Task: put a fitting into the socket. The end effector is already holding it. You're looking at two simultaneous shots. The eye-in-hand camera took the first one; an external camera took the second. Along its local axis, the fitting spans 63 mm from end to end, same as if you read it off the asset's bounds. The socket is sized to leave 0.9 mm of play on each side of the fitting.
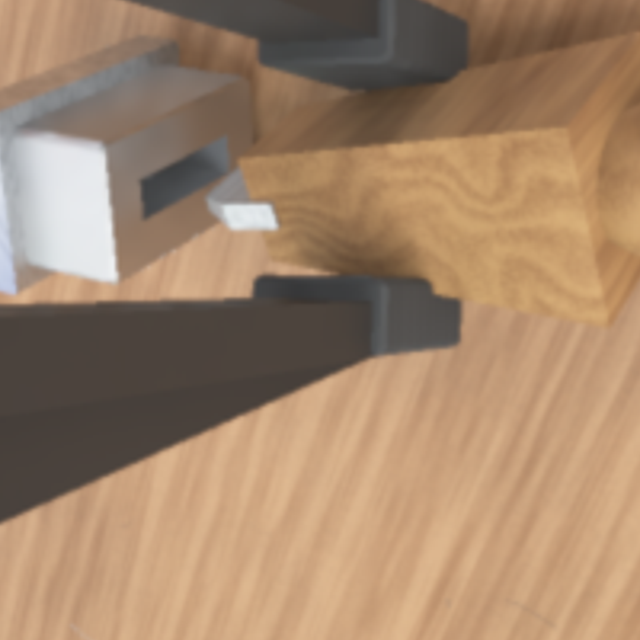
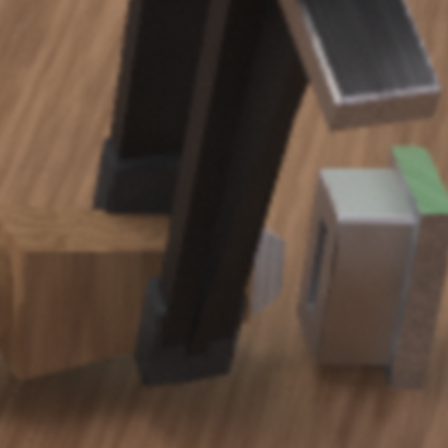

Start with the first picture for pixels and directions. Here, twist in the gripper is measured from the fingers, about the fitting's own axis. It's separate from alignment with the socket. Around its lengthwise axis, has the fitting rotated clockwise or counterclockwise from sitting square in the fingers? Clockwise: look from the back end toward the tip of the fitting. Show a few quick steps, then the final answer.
Across its tip, its midline runs from [227, 177] to [231, 191]
Square in the fingers, that would run from [229, 176] to [229, 191]
So it's rolled about 31° counterclockwise
Answer: Counterclockwise
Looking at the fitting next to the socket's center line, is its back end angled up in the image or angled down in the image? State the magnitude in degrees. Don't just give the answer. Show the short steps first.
Tip at [229, 184]
30 mm back along its center line: [479, 179]
If it were straight, that would be at [484, 231]
The difference has a component of 50.2 px up in the image
At about 10.25 px/mm, that's 50.2 / 10.25 = 4.9 mm
Its back end leans asin(4.9 / 30) = 9° that way, so its tip points down in the image
Answer: Up, 9°
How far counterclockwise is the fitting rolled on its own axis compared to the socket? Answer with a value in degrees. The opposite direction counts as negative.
10
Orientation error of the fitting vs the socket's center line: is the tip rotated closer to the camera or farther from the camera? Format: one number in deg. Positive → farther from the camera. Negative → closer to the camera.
5
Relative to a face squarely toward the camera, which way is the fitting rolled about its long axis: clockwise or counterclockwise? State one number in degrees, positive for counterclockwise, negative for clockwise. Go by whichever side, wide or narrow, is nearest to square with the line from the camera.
27
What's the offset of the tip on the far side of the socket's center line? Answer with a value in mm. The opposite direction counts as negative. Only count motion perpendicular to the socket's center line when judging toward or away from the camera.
-0.2
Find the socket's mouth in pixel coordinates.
[186, 176]
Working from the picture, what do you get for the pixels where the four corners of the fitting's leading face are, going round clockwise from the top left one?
[205, 196], [247, 158], [252, 172], [210, 210]
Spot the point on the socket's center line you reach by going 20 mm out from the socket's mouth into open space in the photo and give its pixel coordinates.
[346, 206]
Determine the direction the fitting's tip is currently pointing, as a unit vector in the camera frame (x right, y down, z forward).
[-0.87, -0.01, 0.50]
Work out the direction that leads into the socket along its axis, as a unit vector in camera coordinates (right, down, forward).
[-0.89, -0.18, 0.43]
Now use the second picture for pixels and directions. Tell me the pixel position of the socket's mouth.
[316, 266]
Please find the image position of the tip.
[281, 266]
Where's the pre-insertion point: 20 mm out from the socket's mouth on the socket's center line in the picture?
[189, 265]
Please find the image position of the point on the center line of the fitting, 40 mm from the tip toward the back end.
[35, 287]
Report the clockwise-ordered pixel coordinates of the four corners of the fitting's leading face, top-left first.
[281, 238], [285, 242], [281, 294], [276, 289]
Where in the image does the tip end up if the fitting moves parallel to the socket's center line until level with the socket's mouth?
[317, 266]
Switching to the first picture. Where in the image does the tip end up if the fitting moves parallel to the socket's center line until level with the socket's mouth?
[185, 176]
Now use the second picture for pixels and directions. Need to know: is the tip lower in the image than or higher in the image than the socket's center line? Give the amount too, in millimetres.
Higher, 0.1 mm
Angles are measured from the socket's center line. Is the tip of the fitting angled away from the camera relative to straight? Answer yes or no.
yes
